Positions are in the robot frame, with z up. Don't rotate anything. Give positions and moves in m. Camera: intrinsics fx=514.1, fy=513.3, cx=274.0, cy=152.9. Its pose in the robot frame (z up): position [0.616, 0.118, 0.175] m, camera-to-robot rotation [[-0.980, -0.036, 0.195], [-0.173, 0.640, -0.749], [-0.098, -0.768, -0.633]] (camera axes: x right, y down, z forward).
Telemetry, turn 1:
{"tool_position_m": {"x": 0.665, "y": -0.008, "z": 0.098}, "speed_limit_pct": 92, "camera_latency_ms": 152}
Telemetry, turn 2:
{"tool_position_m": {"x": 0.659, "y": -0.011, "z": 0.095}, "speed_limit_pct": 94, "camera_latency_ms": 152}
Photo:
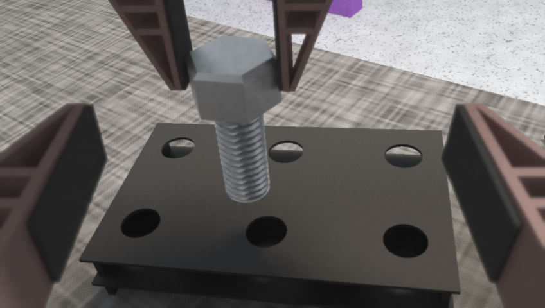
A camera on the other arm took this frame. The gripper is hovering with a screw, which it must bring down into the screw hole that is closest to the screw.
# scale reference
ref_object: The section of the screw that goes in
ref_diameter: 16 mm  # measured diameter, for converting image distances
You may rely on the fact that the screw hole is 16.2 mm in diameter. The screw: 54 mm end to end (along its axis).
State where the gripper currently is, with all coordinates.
{"x": 0.659, "y": -0.011, "z": 0.095}
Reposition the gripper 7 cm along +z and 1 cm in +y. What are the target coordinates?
{"x": 0.659, "y": -0.001, "z": 0.165}
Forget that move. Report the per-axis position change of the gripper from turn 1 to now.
{"x": -0.006, "y": -0.003, "z": -0.003}
